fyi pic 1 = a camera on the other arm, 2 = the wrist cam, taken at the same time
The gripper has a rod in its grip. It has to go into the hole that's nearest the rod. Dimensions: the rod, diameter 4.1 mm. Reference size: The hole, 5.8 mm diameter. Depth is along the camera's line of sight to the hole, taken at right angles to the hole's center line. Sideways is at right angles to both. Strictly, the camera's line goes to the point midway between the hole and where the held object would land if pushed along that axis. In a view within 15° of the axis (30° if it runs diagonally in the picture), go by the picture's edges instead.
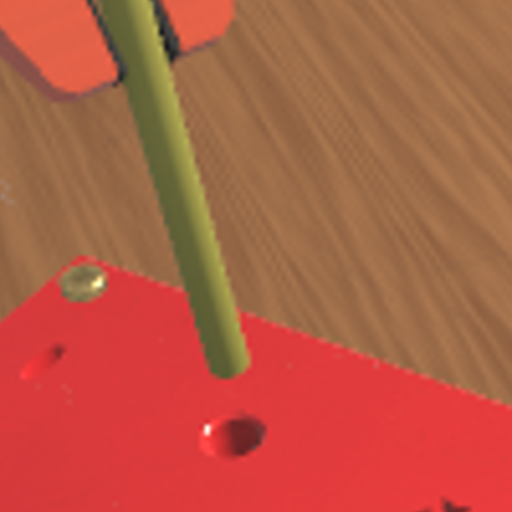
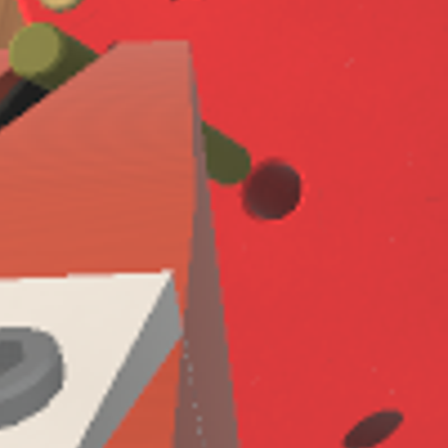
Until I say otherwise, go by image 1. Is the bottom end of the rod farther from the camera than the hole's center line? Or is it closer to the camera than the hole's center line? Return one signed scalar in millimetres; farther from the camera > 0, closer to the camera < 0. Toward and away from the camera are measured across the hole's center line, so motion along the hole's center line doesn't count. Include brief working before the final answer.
Image 1: tip at (229, 366), hole at (233, 435)
Image 2: tip at (231, 165), hole at (273, 190)
Let g be the gap along the axis, d the offset away from image 1's camera, and s the offset to the right in image 1
s ≈ 1.3 mm
In image 1 it looks 6.7 mm out along the axis: 0.74 g + 0.67 d = 6.7
In image 2 it looks -0.3 mm across the axis (down is positive): 0.98 d + 0.19 s = -0.3
Solving: g = 9.6 mm, d = -0.6 mm
Answer: -0.6

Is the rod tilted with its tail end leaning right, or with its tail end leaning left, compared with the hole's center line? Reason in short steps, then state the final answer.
Tip at (229, 366)
30 mm back along its center line: (157, 116)
If it were straight, that would be at (169, 112)
The difference has a component of 12.8 px left
At about 11.6 px/mm, that's 12.8 / 11.6 = 1.1 mm
Its tail end leans asin(1.1 / 30) = 2° that way, so its tip points right
Answer: left
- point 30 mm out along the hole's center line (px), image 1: (176, 199)
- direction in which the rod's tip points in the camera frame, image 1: [0.06, 0.72, 0.69]
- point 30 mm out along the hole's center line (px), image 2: (160, 130)
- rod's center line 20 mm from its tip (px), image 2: (159, 122)
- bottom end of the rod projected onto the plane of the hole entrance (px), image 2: (263, 182)
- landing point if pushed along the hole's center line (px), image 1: (246, 435)

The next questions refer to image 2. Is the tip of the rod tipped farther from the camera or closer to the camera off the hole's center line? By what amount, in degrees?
2° farther

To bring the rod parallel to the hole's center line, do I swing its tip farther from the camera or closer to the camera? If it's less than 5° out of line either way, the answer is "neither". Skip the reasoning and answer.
neither
